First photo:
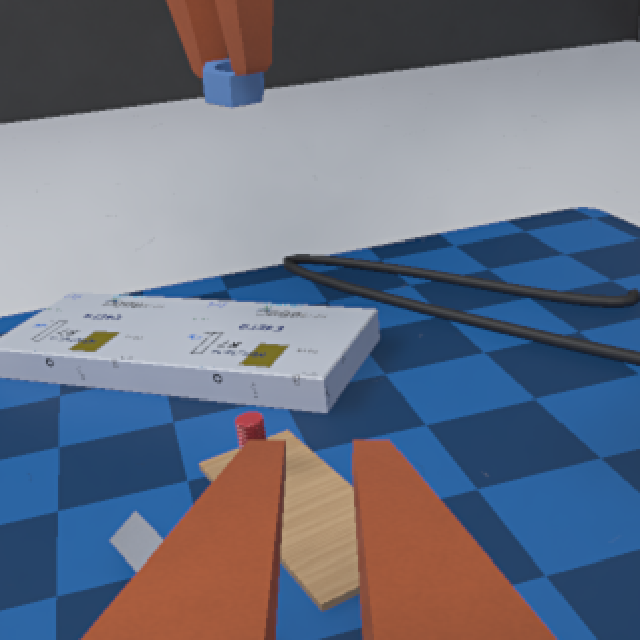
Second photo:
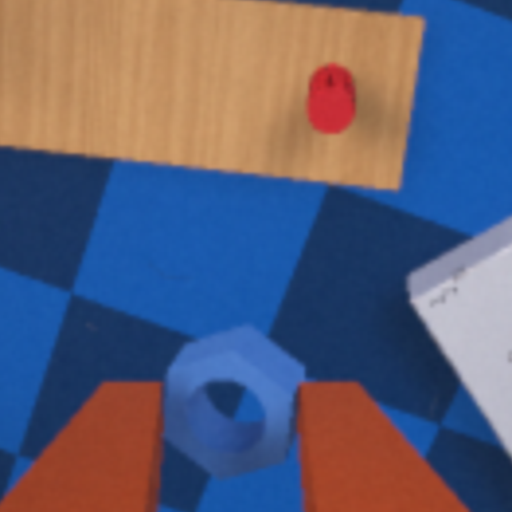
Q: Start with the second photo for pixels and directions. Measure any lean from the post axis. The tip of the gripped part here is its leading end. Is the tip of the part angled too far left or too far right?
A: Too far right

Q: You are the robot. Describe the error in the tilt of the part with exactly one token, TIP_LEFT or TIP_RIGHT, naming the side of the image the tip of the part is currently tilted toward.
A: TIP_RIGHT

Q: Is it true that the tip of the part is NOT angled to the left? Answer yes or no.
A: yes

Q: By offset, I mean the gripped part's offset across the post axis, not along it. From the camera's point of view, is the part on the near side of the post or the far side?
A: The far side.

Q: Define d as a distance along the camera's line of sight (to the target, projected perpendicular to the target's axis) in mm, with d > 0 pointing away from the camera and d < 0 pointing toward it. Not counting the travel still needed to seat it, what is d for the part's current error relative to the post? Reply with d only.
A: 6.6

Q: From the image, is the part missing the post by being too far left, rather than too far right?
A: Yes

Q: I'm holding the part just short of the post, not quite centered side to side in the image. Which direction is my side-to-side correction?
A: Rightward.
